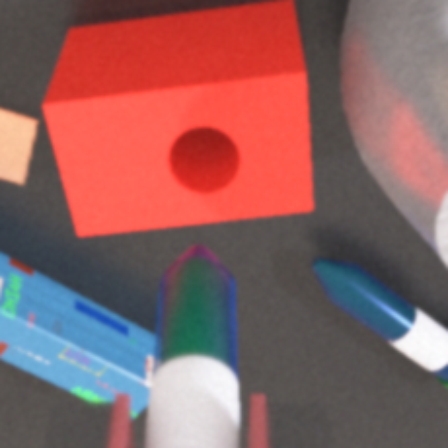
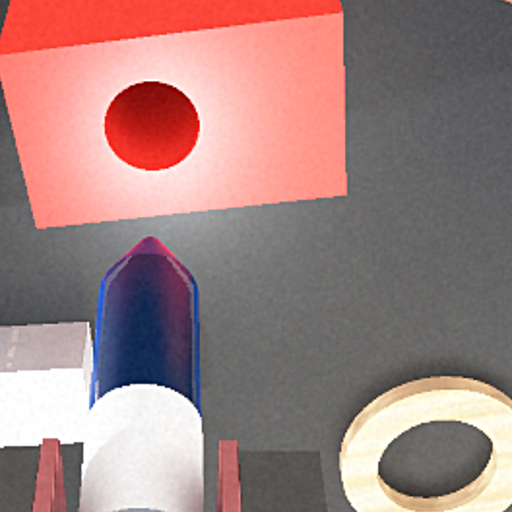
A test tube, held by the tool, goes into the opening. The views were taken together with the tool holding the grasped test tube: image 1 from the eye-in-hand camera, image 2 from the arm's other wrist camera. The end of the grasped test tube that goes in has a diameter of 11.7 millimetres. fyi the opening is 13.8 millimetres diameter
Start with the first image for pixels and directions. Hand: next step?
It's lined up and straight, so slide it straight in.
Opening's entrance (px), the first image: [204, 160]
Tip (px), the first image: [199, 252]
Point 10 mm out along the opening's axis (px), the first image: [203, 187]
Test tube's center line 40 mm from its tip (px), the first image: [192, 422]
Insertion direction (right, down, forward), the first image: [0.01, -0.70, 0.72]
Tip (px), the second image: [150, 246]
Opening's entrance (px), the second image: [151, 127]
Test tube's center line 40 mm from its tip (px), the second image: [142, 471]
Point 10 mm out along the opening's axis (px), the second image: [150, 161]
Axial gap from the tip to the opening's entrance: 0.031 m
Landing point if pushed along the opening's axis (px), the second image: [154, 127]
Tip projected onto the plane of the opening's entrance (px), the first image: [202, 160]
